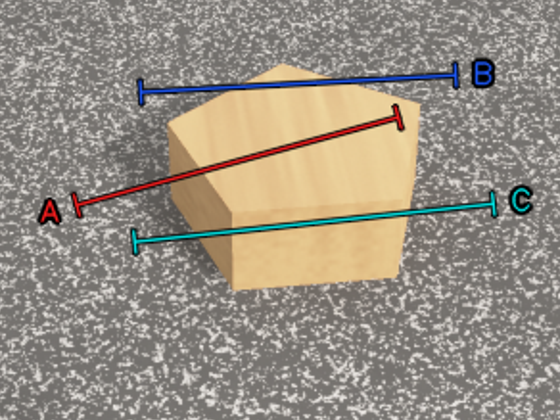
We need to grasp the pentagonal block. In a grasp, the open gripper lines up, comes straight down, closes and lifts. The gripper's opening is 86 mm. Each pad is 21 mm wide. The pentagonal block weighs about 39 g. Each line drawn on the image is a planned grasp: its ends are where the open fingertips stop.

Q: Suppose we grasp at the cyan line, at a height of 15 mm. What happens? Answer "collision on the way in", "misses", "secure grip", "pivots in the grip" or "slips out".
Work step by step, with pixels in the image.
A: Open fingertips: (134, 241) and (493, 203)
Way in: clear.
The fingers overlap it by 9 mm from their tips.
Width at the pads: 48 mm
Once gripped, the pads press on it about 20° from head-on.
Weight: about 39 g
Center of mass: (299, 176), 22 mm horizontally from the middle of where it's gripped
The pads can hold that.
Answer: secure grip
